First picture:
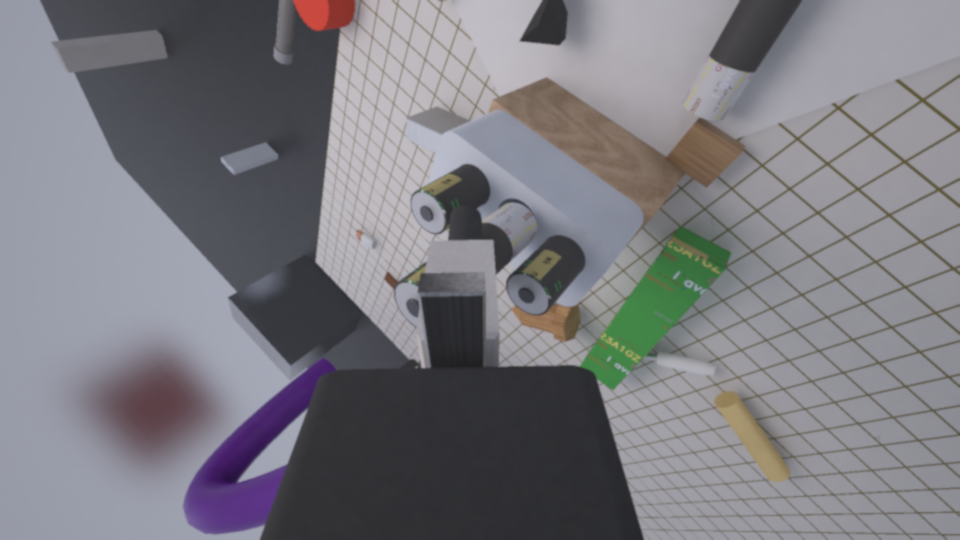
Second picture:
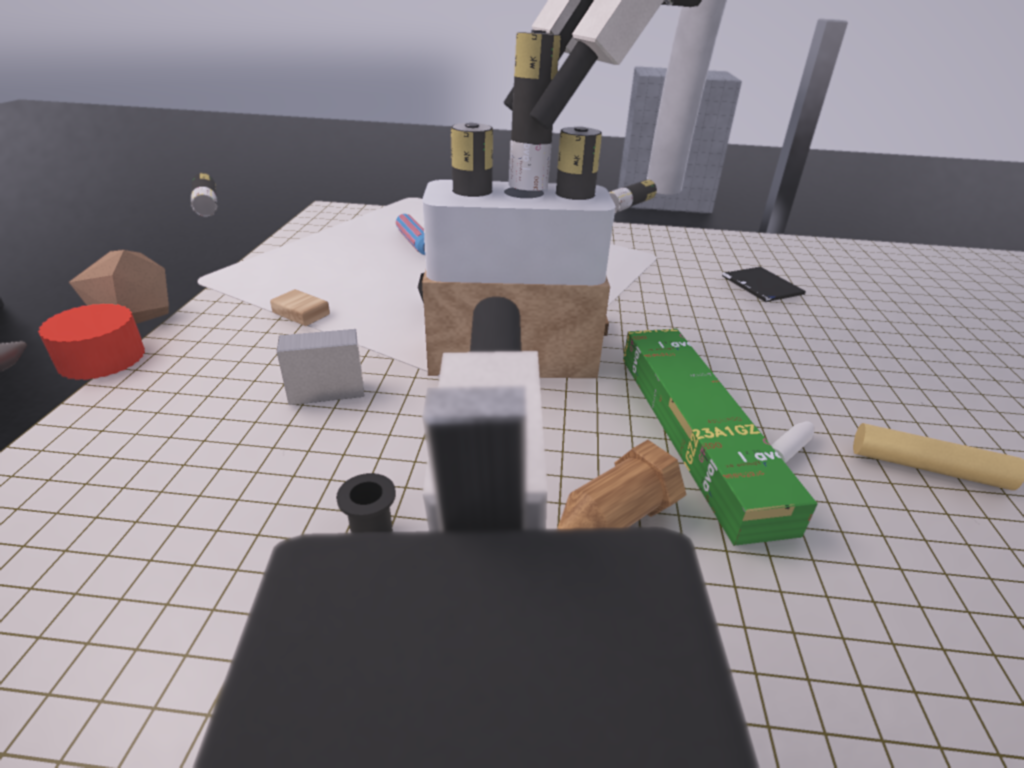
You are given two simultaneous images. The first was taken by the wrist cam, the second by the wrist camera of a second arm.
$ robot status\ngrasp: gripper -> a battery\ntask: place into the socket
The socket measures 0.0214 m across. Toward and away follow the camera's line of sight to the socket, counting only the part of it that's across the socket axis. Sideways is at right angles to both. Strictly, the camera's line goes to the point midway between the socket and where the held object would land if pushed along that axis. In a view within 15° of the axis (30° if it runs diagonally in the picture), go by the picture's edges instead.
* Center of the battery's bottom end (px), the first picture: (517, 224)
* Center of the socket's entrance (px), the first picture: (516, 219)
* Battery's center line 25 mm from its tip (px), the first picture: (488, 248)
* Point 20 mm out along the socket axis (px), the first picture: (491, 239)
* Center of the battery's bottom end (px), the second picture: (528, 186)
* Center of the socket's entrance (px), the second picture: (524, 192)
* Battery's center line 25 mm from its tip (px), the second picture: (531, 135)
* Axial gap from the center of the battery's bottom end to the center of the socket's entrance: 2.9 mm
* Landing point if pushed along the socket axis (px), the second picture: (527, 192)
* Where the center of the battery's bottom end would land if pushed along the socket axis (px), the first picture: (520, 221)
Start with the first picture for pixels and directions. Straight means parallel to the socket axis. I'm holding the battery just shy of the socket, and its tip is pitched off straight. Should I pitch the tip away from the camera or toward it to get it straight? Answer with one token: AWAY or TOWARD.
TOWARD
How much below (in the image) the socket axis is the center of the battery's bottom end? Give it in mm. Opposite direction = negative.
1.8
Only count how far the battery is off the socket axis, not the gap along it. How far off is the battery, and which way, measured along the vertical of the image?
1.8 mm toward the bottom
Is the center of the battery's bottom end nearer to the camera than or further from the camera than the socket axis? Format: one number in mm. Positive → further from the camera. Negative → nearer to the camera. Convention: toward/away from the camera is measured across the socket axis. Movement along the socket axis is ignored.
-1.4
